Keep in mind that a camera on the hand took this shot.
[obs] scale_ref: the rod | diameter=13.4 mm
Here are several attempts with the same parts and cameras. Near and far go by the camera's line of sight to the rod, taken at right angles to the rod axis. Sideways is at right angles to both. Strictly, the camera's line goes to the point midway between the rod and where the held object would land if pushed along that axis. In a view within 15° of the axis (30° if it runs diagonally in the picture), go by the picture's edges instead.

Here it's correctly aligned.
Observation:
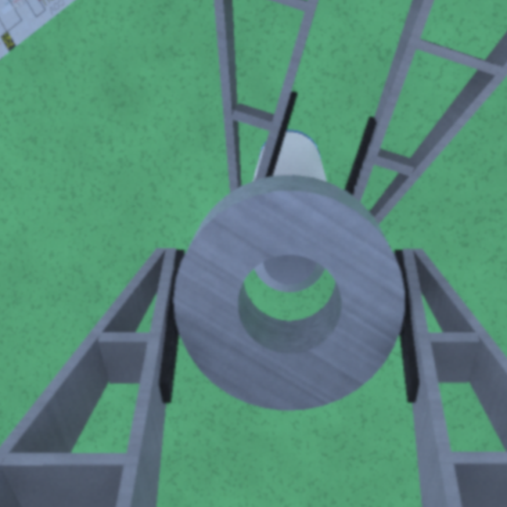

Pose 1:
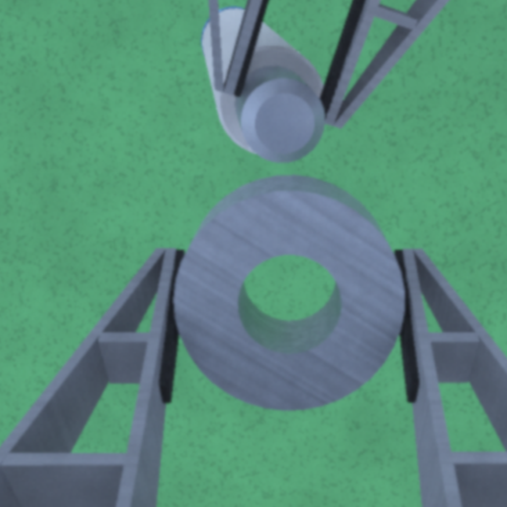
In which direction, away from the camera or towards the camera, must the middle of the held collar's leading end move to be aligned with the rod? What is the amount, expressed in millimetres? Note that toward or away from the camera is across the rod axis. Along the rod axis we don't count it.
21 mm towards
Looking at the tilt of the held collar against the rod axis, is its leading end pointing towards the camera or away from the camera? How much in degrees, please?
8° away
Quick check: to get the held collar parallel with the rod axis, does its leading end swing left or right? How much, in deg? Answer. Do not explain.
4° left
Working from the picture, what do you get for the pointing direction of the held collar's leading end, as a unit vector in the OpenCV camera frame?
[-0.02, -0.28, 0.96]

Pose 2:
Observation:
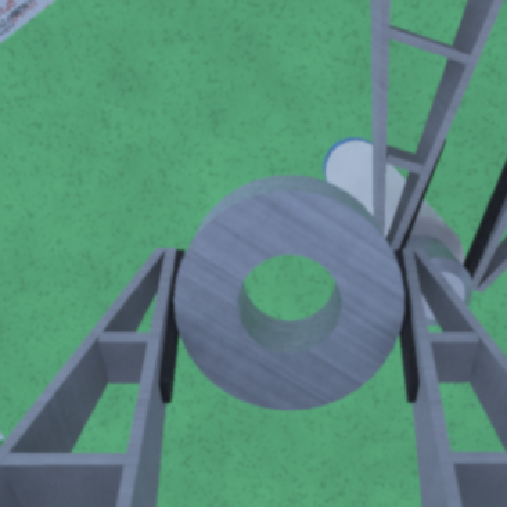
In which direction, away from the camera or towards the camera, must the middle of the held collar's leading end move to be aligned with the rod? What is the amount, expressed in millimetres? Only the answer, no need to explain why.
20 mm away
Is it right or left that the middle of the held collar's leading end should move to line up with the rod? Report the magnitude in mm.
22 mm right
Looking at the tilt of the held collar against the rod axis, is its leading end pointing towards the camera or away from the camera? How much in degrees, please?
3° away
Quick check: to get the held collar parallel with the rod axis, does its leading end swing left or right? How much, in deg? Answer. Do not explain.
2° left
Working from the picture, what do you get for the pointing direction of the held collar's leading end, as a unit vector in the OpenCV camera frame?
[-0.02, -0.28, 0.96]

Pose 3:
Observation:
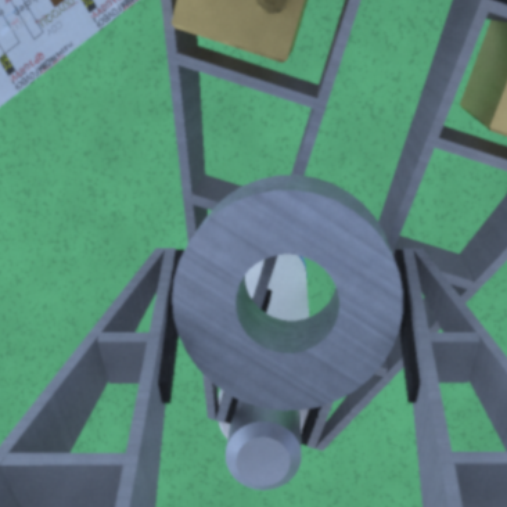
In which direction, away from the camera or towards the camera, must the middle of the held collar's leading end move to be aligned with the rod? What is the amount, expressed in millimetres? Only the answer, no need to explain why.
34 mm away
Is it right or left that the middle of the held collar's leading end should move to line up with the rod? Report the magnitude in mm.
3 mm left
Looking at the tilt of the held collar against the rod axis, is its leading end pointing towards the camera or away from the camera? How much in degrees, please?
0°
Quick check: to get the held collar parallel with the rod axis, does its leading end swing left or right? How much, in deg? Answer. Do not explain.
2° left
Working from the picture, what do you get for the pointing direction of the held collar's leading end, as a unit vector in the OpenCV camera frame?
[0.01, -0.28, 0.96]

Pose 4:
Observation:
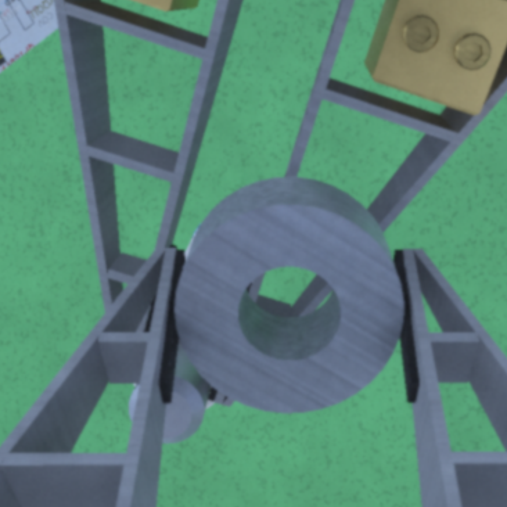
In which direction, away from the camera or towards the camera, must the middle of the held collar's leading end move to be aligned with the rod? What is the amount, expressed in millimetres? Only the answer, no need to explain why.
31 mm away
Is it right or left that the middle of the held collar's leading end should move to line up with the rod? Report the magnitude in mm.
15 mm left
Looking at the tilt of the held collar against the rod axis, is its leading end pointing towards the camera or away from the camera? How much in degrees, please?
6° towards
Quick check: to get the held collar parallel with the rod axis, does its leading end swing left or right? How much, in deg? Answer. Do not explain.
1° right
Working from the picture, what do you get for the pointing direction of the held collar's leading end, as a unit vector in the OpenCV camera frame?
[-0.02, -0.39, 0.92]

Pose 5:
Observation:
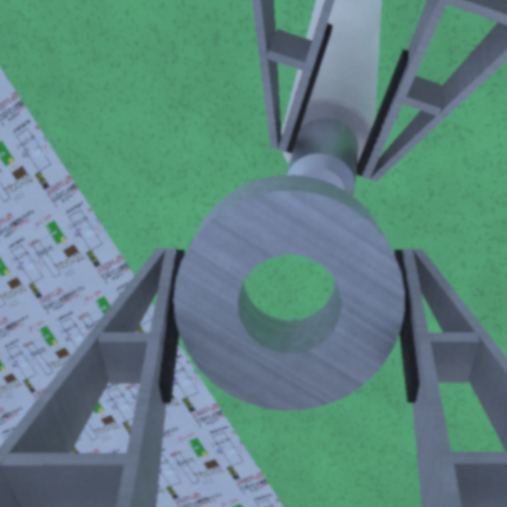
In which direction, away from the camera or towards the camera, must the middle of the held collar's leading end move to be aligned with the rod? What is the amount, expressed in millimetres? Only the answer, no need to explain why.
1 mm away
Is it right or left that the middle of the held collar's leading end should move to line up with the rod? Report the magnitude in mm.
3 mm right
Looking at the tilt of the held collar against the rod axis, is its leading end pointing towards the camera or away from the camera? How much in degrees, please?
21° away
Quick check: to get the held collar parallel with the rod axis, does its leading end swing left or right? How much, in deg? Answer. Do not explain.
3° right
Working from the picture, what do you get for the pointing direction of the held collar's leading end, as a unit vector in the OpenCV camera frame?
[-0.02, -0.28, 0.96]

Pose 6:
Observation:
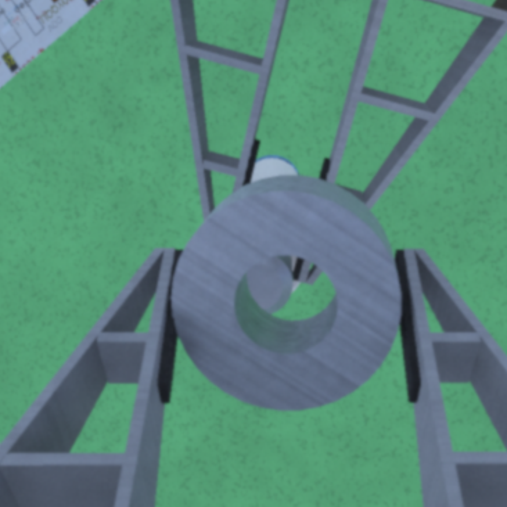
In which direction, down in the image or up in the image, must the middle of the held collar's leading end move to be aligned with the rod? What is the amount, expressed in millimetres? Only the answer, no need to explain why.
10 mm down
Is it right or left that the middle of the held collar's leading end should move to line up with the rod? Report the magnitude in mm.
7 mm left
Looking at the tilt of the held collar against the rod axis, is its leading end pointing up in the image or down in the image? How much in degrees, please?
0°
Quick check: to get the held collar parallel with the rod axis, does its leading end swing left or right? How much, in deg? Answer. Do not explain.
4° left
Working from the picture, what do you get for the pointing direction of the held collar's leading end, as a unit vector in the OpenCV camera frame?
[0.05, -0.29, 0.96]

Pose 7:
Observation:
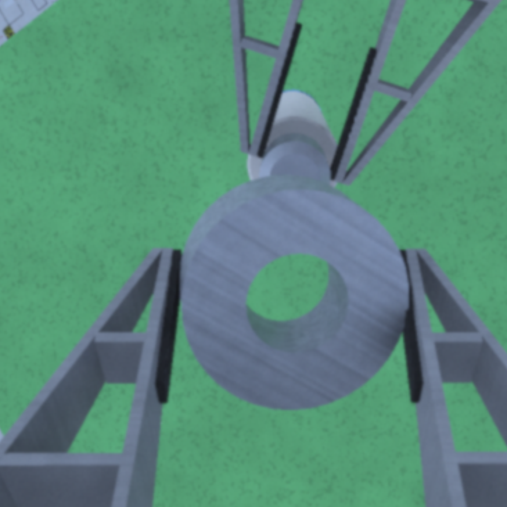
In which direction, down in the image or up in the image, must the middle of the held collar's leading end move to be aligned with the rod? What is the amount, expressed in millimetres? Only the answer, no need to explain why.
12 mm up
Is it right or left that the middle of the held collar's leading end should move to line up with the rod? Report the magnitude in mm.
2 mm right
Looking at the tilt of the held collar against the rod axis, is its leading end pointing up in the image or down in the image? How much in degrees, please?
0°
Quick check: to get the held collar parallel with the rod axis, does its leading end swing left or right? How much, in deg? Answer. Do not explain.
8° right
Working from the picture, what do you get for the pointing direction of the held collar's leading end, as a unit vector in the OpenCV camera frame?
[-0.17, -0.27, 0.95]
